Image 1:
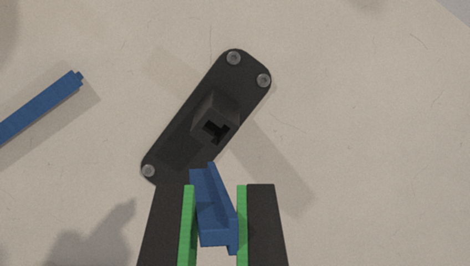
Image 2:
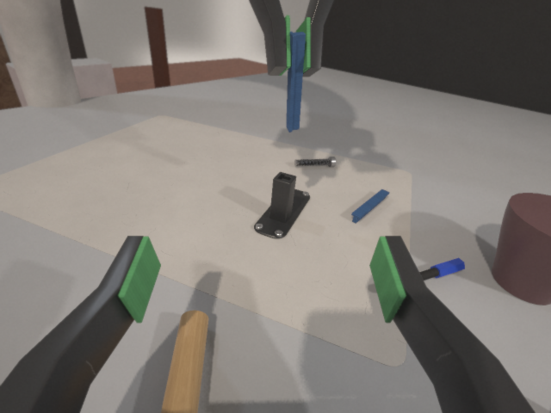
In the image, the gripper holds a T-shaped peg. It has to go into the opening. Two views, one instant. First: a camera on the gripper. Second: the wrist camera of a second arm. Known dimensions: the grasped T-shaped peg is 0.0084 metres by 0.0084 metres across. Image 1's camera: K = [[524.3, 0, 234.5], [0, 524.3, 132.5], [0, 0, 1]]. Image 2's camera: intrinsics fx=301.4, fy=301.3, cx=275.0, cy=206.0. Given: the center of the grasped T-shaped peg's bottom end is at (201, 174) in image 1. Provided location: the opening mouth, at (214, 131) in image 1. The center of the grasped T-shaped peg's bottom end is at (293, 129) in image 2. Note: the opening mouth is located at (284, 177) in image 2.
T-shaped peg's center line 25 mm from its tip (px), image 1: (207, 193)
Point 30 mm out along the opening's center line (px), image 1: (211, 157)
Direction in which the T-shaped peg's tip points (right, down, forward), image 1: [-0.12, -0.14, 0.98]
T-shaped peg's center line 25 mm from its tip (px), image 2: (294, 96)
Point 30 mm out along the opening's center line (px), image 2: (289, 141)
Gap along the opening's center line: 38.8 mm
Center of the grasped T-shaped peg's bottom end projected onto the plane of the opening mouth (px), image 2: (287, 175)
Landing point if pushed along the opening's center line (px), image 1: (207, 137)
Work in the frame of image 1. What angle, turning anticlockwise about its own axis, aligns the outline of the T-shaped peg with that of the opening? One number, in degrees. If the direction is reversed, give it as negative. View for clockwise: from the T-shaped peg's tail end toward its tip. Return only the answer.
-37.1
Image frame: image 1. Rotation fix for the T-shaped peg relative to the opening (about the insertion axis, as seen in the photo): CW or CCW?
CW
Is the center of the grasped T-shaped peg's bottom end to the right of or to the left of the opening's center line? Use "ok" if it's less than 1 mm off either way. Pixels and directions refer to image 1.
Left
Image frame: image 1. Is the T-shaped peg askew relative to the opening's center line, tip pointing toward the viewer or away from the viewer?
Away
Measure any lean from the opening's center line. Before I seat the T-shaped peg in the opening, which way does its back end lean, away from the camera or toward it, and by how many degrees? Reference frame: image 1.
Toward the camera, by 10.9 degrees.
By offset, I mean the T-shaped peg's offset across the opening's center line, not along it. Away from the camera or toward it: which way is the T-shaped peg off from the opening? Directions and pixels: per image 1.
away
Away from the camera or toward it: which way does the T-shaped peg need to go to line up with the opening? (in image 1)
toward
